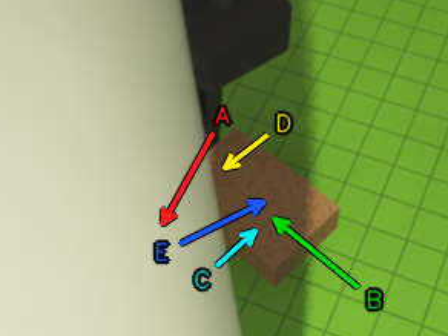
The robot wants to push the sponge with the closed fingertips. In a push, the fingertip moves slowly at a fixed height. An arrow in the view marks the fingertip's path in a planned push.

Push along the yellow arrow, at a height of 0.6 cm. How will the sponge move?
It slides, and turns counterclockwise by about 25° (seen from above).
